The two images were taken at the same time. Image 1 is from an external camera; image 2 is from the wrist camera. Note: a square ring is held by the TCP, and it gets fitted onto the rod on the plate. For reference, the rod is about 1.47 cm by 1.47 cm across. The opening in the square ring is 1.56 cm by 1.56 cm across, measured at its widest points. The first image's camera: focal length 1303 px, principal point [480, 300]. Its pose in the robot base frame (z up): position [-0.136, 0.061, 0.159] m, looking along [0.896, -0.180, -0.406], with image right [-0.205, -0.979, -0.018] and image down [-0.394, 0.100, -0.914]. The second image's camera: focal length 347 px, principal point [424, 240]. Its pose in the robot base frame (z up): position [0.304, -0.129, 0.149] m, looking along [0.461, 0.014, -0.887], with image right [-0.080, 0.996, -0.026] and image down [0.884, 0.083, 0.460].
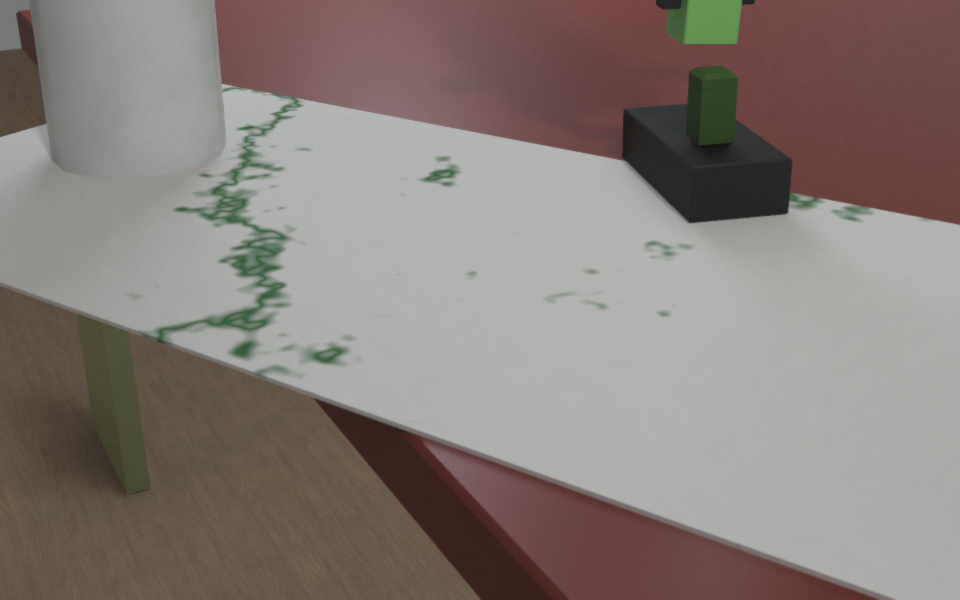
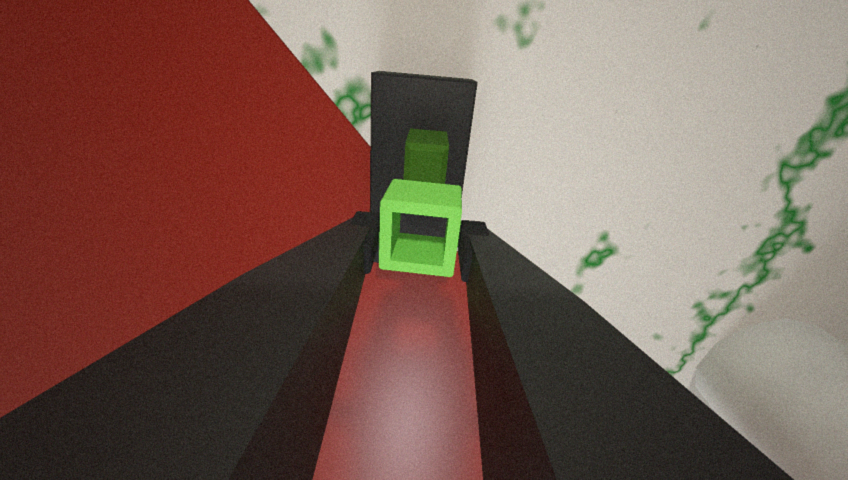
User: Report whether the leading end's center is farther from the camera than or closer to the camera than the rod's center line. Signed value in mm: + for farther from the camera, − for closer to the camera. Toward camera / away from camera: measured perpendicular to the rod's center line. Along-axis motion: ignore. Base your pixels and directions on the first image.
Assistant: 12.1
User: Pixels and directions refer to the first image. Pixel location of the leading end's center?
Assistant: [700, 38]
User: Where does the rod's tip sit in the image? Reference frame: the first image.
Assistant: [713, 69]
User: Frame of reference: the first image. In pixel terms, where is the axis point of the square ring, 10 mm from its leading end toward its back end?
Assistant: [703, 13]
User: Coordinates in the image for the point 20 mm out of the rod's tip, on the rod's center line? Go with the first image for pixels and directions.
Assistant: [716, 18]
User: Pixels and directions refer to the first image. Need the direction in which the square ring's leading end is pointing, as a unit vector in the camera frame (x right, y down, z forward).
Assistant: [-0.04, 0.92, 0.39]
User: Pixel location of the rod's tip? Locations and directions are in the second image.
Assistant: [425, 167]
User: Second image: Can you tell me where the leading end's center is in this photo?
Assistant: [423, 214]
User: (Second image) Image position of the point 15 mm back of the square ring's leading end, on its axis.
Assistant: [419, 234]
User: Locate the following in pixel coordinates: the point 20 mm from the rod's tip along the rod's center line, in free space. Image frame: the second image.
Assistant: [423, 186]
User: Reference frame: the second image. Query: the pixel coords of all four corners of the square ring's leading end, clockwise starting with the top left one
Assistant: [392, 178], [461, 185], [453, 247], [389, 240]
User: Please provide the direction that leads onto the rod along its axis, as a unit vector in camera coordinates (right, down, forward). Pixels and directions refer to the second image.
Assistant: [0.03, -0.46, 0.89]
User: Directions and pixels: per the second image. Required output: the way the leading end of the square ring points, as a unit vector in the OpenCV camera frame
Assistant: [0.08, -0.46, 0.89]
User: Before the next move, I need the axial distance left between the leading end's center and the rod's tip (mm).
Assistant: 9.3 mm
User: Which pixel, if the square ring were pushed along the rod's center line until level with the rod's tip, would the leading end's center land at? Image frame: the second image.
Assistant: [424, 203]
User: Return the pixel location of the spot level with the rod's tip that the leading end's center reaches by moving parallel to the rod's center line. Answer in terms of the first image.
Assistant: [699, 61]
